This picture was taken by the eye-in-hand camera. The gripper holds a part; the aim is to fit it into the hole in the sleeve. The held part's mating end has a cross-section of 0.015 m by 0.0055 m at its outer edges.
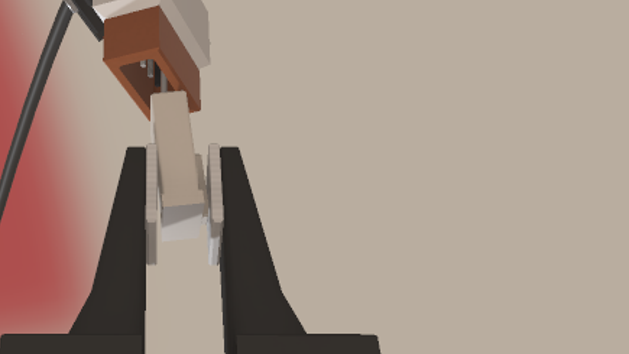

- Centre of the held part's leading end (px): (167, 112)
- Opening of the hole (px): (154, 88)
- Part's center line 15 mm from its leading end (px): (178, 199)
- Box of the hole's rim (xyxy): [117, 58, 187, 116]
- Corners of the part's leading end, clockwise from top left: (150, 92), (186, 89), (182, 130), (150, 133)
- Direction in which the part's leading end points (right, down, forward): [-0.11, -0.92, 0.38]
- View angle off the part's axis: 64°
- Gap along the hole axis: 3.9 mm
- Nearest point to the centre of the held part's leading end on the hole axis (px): (154, 108)
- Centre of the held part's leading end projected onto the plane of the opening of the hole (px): (167, 92)
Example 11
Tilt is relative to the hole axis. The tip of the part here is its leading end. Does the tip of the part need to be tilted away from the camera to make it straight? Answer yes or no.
yes
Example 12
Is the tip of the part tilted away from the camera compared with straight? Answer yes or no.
no
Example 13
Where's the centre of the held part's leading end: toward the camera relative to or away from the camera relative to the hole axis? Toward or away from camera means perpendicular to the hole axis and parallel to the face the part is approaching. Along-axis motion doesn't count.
Away
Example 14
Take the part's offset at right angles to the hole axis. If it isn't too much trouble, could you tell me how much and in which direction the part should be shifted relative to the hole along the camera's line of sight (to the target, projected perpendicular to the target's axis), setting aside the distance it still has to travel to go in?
1.1 mm toward the camera
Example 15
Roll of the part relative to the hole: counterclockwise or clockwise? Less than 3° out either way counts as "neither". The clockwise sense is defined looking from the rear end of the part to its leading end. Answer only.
Clockwise
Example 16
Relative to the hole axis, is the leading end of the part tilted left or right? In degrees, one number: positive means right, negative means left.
-6
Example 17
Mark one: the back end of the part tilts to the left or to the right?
right
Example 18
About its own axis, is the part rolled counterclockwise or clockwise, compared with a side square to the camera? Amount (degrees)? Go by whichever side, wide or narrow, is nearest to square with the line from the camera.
Clockwise, 4°
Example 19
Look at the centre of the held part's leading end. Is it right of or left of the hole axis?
Right
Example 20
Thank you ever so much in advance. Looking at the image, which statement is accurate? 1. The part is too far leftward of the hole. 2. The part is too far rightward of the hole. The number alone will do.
2
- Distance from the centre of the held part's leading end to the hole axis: 2.4 mm
